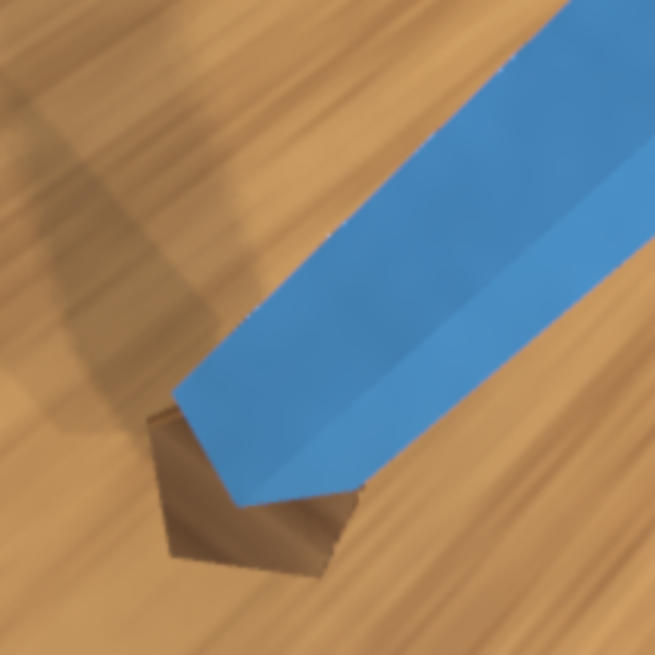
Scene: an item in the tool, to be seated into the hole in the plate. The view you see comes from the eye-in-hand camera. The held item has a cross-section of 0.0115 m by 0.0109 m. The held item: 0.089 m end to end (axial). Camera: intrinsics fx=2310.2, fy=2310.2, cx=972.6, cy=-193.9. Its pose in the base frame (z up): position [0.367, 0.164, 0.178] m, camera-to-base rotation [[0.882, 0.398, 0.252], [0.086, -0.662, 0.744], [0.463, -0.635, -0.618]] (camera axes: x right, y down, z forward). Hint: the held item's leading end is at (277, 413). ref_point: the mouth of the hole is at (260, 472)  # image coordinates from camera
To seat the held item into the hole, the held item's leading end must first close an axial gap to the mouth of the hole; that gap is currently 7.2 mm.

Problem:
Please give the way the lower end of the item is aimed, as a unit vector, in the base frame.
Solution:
[-0.19, -0.03, -0.98]
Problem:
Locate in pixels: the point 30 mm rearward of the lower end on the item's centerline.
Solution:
(568, 145)
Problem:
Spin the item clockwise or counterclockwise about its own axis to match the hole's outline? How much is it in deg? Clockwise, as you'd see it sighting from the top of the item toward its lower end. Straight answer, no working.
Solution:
clockwise, 22 degrees
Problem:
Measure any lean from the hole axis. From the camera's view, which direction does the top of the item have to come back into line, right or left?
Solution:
Left
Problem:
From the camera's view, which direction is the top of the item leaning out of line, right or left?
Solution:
Right
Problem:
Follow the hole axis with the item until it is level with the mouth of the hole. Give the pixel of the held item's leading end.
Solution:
(241, 473)
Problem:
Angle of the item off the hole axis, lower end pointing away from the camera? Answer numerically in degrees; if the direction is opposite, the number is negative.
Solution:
-4
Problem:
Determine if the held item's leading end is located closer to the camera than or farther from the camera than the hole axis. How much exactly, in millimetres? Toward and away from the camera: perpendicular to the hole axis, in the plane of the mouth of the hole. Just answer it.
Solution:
closer, 0.6 mm
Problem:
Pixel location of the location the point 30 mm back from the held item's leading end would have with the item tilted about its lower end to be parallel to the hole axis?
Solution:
(455, 109)
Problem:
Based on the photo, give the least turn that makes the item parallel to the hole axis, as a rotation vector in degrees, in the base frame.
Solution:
[2, -11, 0]
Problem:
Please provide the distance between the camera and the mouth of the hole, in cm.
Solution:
14.3 cm
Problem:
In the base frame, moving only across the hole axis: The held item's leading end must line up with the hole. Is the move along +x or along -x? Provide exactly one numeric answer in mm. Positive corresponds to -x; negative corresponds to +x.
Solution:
-1.0
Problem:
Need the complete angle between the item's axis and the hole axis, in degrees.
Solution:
11 degrees
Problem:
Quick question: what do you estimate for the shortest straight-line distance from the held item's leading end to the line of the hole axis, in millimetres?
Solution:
1.0 mm
